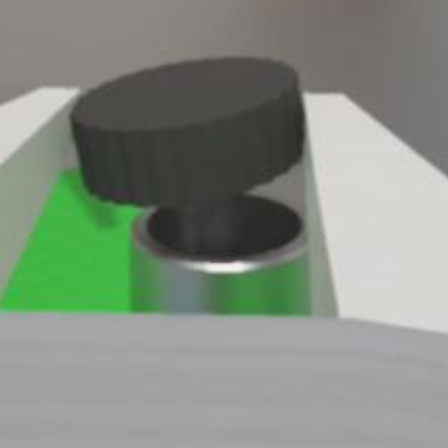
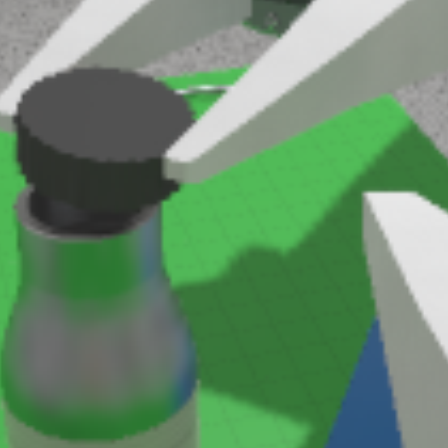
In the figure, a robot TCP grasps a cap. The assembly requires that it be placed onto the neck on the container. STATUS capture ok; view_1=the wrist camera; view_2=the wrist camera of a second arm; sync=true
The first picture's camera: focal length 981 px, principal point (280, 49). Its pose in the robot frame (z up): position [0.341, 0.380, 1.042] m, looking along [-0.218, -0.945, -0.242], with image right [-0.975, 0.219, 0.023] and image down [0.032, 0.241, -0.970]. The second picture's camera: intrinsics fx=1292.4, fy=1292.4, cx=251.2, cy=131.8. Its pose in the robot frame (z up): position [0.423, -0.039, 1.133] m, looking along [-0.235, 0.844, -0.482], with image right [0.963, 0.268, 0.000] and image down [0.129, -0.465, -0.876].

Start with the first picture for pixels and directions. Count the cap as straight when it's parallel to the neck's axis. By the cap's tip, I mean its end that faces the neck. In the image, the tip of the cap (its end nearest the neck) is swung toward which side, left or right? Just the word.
right

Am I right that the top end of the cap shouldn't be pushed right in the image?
No

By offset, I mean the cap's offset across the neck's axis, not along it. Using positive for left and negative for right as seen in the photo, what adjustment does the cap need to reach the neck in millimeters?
-5.4 mm

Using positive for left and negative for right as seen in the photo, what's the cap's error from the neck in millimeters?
+5.4 mm

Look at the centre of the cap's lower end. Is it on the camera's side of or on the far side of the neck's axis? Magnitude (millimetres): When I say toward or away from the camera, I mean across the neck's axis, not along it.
far side, 0.4 mm
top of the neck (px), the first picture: (224, 223)
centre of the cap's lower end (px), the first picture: (195, 160)
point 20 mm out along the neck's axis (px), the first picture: (225, 121)
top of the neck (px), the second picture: (87, 198)
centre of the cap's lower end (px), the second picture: (103, 160)
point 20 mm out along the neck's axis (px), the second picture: (82, 127)
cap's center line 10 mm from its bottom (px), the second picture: (106, 125)
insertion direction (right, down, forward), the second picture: [0.00, 0.88, 0.48]
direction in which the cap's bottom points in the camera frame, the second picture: [-0.14, 0.84, 0.53]
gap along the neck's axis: 12.4 mm
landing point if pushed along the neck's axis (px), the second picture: (106, 204)
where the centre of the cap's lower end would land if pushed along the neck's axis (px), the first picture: (195, 222)
